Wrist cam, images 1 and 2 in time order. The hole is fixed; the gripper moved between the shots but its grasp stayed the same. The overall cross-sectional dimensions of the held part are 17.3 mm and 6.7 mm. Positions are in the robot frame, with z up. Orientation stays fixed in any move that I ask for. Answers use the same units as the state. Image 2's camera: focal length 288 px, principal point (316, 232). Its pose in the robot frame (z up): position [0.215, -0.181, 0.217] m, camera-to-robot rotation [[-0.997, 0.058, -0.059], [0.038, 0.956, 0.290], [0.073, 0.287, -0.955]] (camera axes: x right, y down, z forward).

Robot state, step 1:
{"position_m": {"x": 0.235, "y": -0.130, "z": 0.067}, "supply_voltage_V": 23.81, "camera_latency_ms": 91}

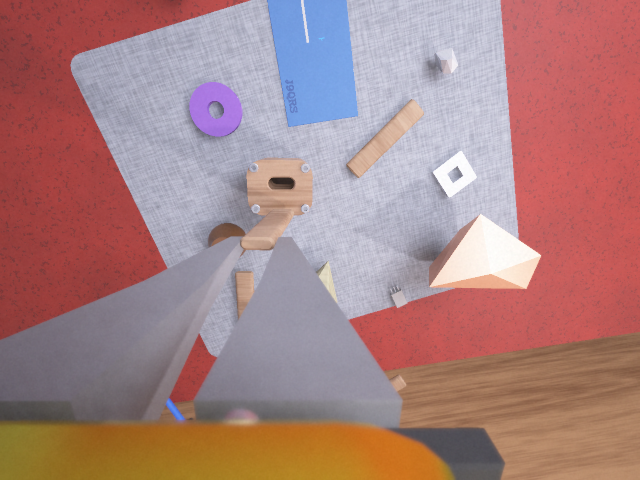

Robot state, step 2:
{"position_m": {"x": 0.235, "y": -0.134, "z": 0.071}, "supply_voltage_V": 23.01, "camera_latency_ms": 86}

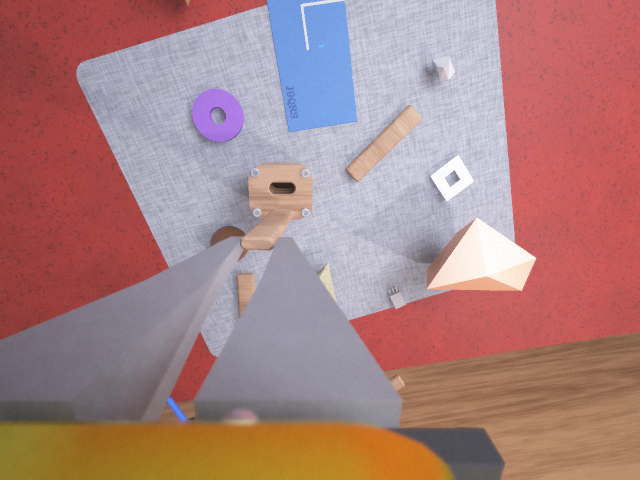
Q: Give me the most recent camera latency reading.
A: 86 ms
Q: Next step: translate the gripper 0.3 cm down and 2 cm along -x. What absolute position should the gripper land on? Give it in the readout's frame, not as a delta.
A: {"x": 0.215, "y": -0.134, "z": 0.068}
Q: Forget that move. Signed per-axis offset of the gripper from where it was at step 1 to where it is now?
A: {"x": 0.000, "y": -0.004, "z": 0.004}
